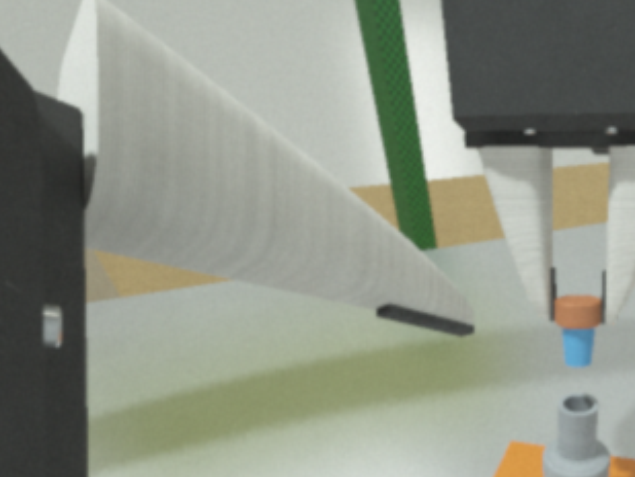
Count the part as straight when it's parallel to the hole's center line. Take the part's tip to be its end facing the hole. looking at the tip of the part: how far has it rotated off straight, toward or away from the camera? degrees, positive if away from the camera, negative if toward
-10.6°

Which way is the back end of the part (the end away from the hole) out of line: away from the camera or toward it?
Away from the camera
